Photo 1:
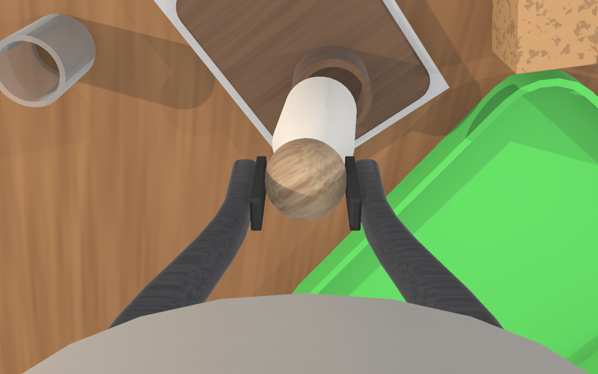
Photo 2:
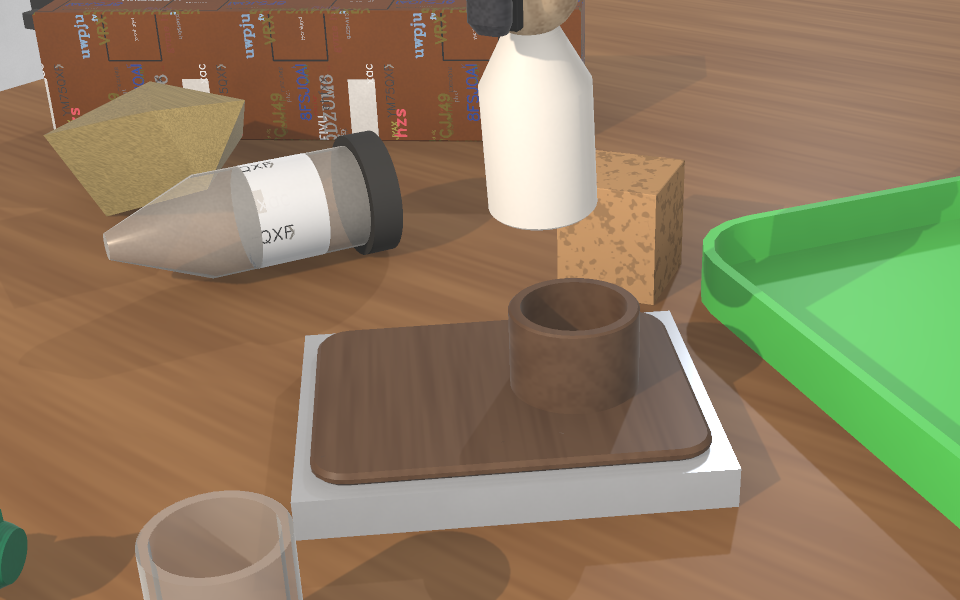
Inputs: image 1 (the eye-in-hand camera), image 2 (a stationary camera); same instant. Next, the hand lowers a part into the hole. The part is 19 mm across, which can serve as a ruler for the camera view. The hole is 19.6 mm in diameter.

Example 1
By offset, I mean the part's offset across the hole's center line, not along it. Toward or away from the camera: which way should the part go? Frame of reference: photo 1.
Away from the camera

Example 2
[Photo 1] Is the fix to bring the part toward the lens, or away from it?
Away from the lens, 4 mm.

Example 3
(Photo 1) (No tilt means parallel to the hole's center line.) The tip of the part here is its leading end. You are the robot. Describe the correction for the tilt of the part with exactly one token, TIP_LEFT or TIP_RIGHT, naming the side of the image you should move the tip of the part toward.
TIP_LEFT

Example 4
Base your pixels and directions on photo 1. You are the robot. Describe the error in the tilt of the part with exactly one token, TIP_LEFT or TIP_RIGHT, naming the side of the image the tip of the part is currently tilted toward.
TIP_RIGHT
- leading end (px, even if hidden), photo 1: (320, 110)
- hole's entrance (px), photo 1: (332, 99)
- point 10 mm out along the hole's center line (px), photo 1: (333, 111)
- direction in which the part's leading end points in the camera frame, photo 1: [0.10, -0.47, 0.88]
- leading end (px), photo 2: (542, 205)
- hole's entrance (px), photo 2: (573, 305)
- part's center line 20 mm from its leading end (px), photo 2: (536, 99)
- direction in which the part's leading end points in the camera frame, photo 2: [0.08, 0.85, 0.52]
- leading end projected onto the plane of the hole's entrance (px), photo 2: (544, 310)
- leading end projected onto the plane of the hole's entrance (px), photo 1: (319, 86)

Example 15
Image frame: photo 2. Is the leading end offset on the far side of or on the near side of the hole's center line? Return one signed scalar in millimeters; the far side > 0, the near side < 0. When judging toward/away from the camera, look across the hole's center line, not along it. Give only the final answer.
-2

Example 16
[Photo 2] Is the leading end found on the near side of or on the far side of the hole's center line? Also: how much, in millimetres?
2 mm to the near side
